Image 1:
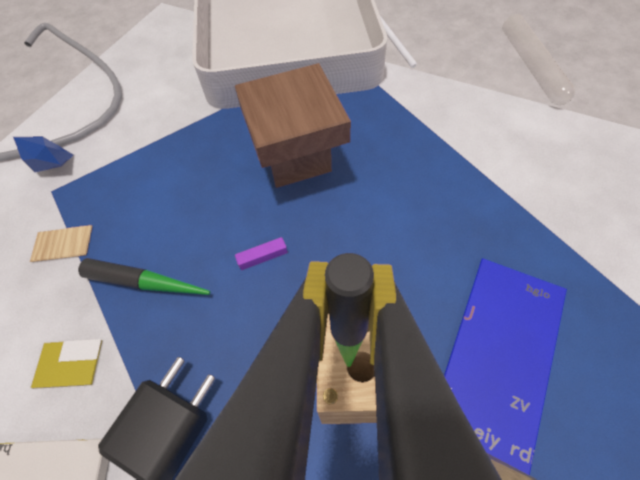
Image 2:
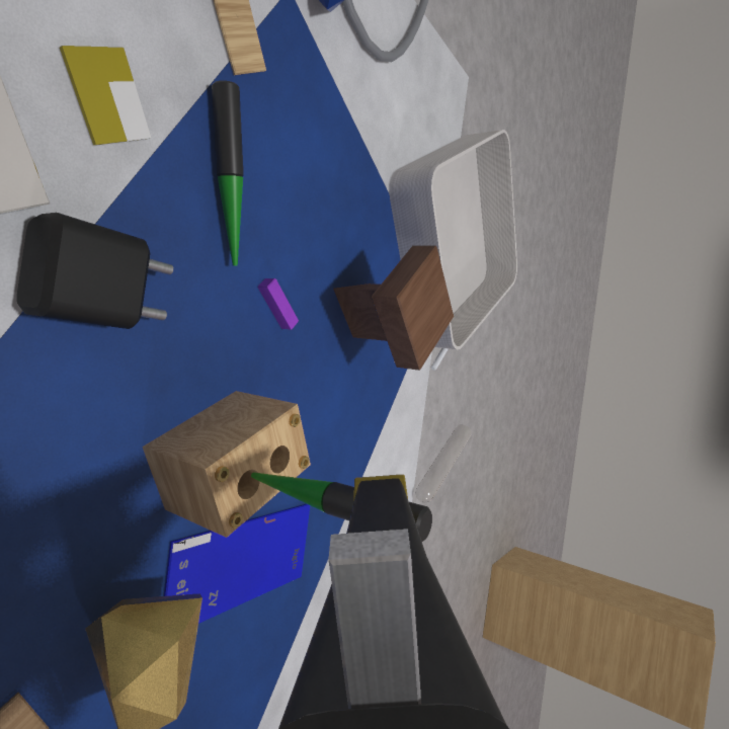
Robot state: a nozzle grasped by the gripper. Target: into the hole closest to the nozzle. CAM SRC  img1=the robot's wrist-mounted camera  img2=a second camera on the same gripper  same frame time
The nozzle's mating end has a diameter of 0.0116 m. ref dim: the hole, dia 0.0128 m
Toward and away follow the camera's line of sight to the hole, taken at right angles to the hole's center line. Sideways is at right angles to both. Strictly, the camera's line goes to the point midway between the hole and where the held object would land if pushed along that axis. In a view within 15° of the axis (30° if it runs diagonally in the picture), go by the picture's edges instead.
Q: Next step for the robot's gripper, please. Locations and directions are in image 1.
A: Move the nozzle 6 mm right. Then guide it straight in.
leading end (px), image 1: (348, 363)
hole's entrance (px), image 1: (361, 366)
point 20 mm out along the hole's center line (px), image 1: (364, 354)
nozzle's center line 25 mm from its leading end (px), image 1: (348, 344)
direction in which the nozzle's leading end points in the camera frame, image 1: [0.06, 0.53, 0.84]
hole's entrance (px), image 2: (248, 484)
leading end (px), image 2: (253, 475)
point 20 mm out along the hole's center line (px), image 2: (283, 496)
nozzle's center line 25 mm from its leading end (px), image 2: (299, 488)
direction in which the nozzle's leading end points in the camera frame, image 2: [-0.84, -0.09, 0.53]
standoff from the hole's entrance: 4 mm
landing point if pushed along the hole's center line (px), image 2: (246, 472)
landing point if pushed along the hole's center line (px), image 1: (348, 365)
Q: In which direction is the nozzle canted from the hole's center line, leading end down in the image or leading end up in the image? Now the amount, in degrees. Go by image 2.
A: 2° down
